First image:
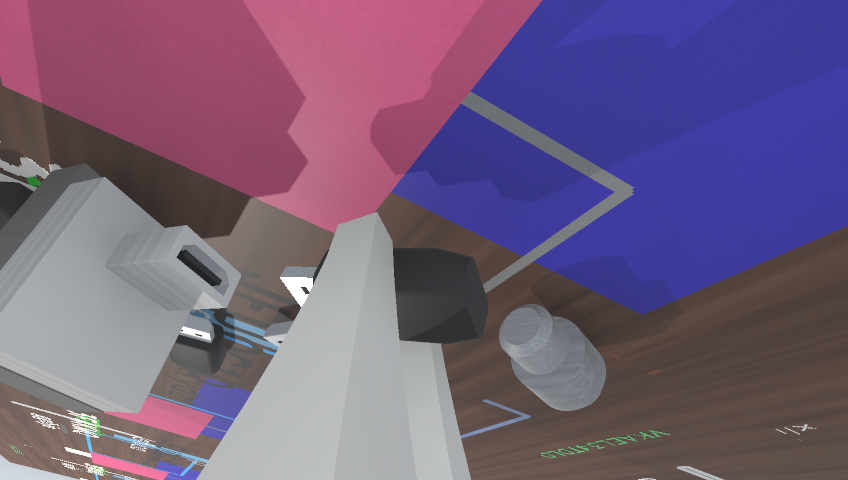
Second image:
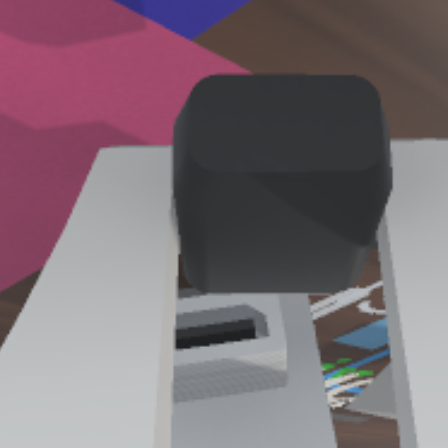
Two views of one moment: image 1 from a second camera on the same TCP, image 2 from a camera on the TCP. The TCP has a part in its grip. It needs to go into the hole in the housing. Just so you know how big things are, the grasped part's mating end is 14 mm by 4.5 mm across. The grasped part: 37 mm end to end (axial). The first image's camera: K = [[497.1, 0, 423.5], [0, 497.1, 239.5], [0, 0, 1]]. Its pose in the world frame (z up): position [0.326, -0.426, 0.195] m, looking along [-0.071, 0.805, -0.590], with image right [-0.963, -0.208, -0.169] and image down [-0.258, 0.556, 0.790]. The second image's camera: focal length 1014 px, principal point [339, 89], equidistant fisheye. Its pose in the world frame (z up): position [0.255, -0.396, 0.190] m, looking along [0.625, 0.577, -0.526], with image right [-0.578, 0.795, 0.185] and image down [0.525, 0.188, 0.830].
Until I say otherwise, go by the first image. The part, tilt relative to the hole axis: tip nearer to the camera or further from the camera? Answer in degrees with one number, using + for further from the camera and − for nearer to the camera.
1
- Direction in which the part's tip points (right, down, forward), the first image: [-0.92, 0.01, 0.40]
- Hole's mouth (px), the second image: [211, 327]
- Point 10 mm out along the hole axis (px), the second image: [205, 299]
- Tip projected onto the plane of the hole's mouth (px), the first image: [225, 296]
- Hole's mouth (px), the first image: [206, 268]
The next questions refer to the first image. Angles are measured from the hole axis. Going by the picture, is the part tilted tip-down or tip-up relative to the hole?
tip-up
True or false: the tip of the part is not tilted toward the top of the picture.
False
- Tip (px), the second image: [269, 275]
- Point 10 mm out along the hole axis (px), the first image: [243, 264]
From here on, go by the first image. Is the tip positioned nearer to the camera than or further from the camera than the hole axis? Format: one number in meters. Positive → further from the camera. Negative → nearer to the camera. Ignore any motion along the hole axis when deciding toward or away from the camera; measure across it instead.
0.0049
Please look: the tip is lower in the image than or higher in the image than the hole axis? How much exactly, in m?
0.0063 m lower
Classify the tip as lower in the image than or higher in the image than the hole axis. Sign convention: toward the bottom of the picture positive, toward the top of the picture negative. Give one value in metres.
0.0063
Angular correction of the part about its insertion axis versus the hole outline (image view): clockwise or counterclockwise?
counterclockwise
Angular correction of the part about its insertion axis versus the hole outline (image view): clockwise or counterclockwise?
counterclockwise
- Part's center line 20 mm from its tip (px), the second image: [276, 206]
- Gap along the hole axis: 0.0197 m
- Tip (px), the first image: [300, 291]
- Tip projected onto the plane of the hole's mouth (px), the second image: [272, 333]
